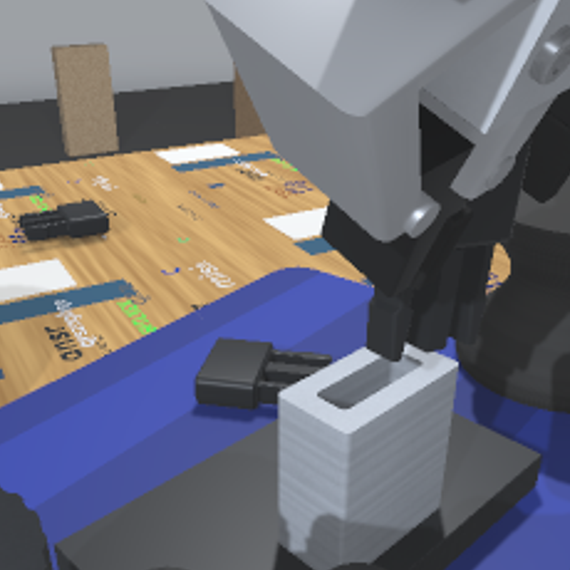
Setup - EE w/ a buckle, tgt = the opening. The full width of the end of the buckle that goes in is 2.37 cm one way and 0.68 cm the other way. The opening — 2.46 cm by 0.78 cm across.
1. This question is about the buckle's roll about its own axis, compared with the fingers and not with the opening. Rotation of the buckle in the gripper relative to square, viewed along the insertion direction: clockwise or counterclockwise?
Clockwise
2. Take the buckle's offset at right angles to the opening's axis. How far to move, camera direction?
6.6 mm away from the camera.
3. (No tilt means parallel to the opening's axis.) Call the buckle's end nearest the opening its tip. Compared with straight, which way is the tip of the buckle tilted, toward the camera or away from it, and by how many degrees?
Toward the camera, 8°
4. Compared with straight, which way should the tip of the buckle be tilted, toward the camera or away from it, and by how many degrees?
Away from the camera, 8°
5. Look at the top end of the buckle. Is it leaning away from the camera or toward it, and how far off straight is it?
Away from the camera, 8 degrees
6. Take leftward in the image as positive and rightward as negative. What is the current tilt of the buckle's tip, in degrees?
4°
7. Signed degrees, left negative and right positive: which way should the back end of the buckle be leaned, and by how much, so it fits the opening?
-4°
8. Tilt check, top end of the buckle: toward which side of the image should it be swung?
Left
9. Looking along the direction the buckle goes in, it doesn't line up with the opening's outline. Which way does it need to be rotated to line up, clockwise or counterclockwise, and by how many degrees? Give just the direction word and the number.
counterclockwise 9
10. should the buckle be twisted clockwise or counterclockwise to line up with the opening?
counterclockwise
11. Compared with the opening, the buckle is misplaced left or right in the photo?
Right
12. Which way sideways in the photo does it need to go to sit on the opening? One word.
left
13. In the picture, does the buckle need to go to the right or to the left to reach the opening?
It needs to go to the left.
